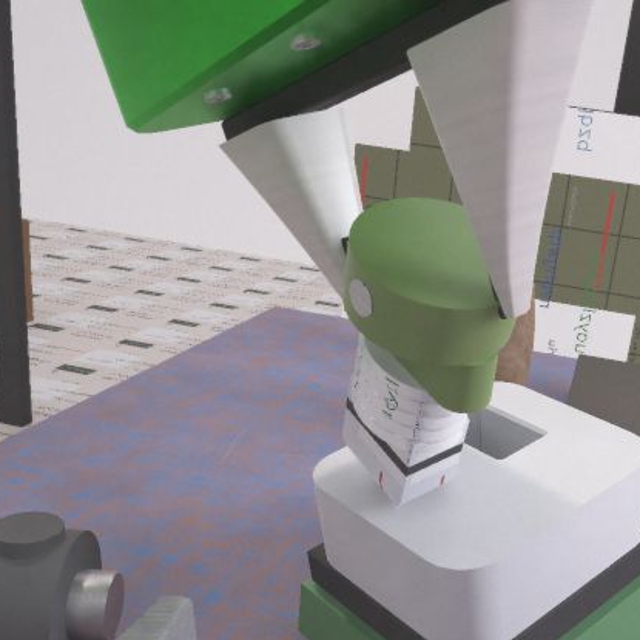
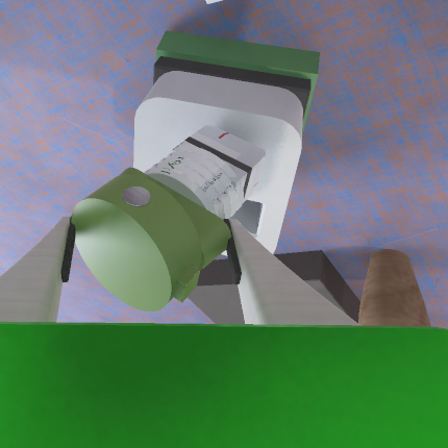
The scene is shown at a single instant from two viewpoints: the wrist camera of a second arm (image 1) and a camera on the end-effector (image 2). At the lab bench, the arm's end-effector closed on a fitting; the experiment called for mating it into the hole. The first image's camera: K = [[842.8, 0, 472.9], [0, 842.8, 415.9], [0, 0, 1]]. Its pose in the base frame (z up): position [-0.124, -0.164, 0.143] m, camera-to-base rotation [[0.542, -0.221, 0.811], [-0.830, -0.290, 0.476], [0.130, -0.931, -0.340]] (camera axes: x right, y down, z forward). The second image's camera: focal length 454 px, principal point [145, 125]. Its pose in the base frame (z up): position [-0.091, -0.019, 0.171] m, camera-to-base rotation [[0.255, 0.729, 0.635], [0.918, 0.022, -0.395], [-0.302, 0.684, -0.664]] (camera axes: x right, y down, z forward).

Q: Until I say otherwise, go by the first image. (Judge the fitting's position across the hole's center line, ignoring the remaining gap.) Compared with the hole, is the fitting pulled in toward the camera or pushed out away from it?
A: Pulled in

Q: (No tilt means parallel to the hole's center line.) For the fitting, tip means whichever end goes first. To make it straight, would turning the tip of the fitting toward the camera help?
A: Yes

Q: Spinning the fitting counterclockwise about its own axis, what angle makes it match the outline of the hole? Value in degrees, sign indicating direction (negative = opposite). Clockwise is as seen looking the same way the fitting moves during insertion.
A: +3.5

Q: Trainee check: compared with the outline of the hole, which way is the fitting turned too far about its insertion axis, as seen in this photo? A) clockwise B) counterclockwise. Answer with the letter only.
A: A

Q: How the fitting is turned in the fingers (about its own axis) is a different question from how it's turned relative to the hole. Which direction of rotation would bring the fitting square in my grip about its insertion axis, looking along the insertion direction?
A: Counterclockwise

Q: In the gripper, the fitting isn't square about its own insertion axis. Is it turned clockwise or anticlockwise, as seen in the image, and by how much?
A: clockwise, 3.6°
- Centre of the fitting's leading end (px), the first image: [395, 466]
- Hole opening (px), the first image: [488, 428]
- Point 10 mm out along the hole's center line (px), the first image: [487, 395]
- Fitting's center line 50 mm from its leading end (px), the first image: [428, 306]
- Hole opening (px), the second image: [227, 213]
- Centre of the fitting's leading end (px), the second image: [235, 152]
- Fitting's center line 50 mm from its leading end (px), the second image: [149, 227]
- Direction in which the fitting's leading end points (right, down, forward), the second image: [0.63, -0.39, 0.68]
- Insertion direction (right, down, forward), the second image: [0.30, -0.49, 0.82]
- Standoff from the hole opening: 4.0 mm
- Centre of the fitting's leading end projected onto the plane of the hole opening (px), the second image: [236, 147]
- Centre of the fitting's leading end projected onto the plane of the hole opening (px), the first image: [396, 480]

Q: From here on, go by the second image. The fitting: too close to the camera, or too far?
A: Too close

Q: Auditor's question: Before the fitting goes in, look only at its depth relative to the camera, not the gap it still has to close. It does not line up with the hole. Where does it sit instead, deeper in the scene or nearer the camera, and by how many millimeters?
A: Nearer the camera, 32.4 mm
